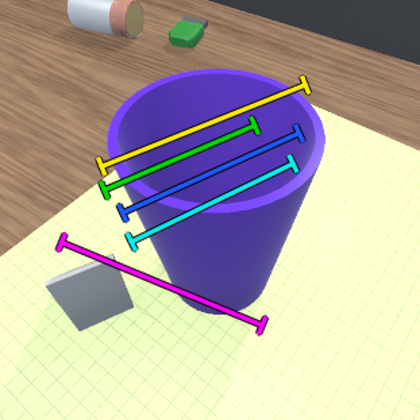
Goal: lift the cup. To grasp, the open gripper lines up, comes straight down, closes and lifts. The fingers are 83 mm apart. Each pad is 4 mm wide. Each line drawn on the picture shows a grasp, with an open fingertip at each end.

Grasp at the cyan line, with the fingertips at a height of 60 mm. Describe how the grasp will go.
It's held firmly, and lifts cleanly.
